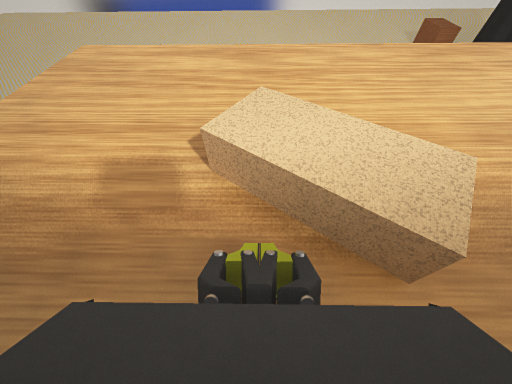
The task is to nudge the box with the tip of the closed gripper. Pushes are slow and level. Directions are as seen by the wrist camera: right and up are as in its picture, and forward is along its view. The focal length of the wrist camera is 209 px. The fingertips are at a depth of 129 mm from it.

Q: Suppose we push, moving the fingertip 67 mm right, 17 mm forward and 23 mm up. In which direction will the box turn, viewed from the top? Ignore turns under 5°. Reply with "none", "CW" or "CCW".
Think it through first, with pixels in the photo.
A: The push goes from (259, 258) to (353, 217).
In the photo, it goes mostly right.
The center of mass is at (320, 165). Projected to the push's height, it's at (316, 176).
The push's line passes below the center of mass.
Pushing right, below the center of mass, turns it counterclockwise.
Answer: CCW

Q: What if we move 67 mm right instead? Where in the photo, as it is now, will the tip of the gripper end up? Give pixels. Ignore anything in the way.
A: (367, 258)
